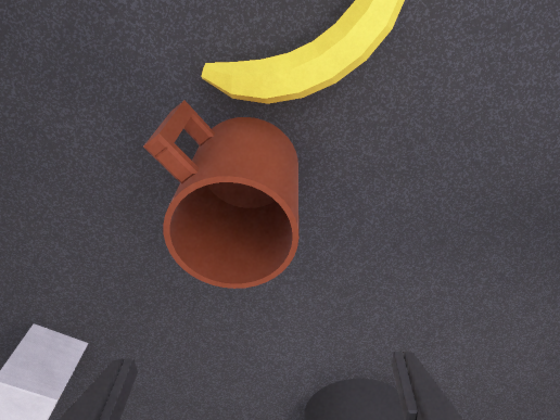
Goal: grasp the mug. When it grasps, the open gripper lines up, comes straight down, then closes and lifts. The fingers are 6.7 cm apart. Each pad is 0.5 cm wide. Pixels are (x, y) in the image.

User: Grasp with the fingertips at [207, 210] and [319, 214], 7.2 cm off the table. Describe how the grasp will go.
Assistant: It's held firmly, and lifts cleanly.
